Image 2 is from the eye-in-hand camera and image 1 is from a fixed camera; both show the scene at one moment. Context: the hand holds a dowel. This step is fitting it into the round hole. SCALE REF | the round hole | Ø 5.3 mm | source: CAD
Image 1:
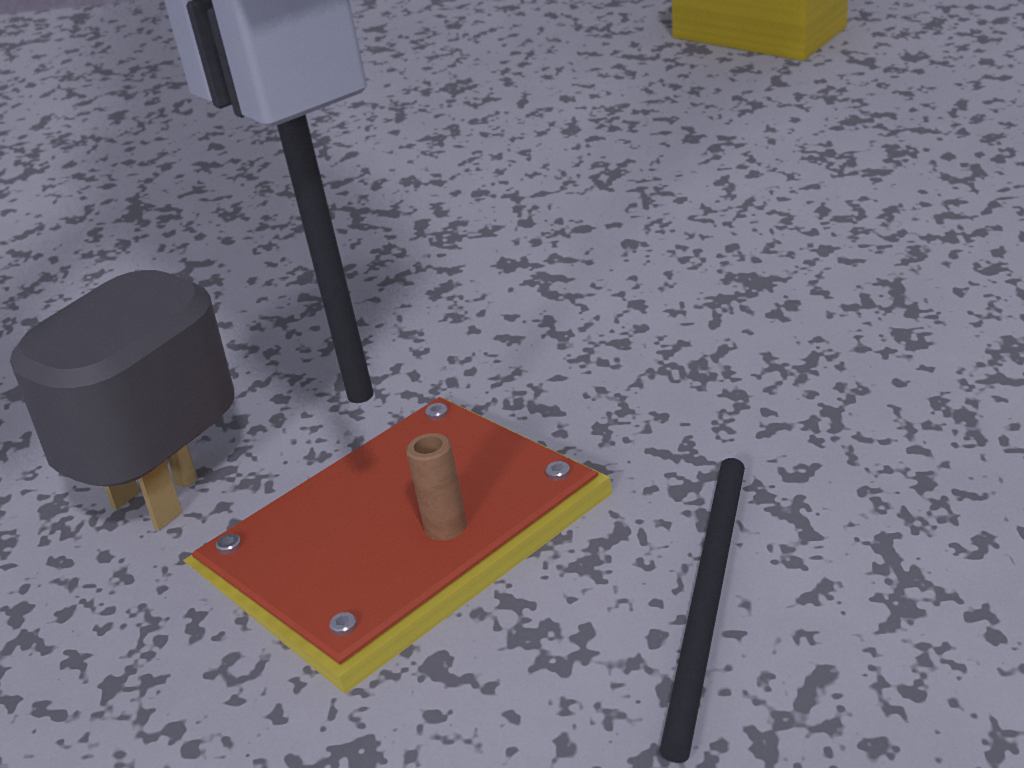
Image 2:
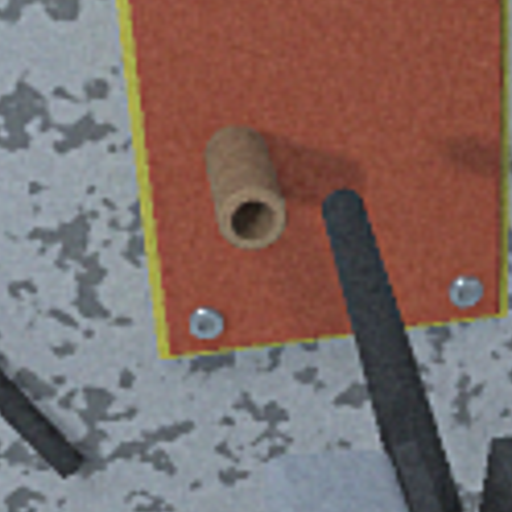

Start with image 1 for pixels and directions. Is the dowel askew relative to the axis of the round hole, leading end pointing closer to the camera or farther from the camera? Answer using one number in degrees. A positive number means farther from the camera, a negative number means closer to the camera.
3.3
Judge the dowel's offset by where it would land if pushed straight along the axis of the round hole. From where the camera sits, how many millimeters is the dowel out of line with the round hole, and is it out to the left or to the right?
10 mm, to the left
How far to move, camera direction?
4 mm toward the camera.
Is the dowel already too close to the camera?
No
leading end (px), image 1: (360, 395)
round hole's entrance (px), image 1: (428, 445)
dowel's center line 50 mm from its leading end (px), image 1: (296, 142)
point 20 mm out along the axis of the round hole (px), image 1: (407, 351)
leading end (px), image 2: (342, 208)
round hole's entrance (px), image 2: (253, 220)
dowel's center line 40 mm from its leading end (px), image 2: (402, 409)
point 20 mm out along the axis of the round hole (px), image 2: (275, 307)
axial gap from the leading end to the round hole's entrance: 11 mm
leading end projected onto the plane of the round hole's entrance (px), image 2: (326, 166)
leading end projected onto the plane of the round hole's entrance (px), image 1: (372, 444)
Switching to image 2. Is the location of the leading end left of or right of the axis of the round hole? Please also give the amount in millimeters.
right, 10 mm
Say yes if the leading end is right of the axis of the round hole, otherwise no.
yes
